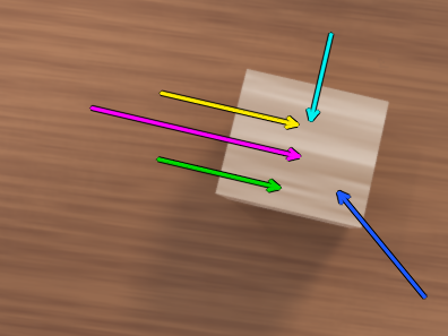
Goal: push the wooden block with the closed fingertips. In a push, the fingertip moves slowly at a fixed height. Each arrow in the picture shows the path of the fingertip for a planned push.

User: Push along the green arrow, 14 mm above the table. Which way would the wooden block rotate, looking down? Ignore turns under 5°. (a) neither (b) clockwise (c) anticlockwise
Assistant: c
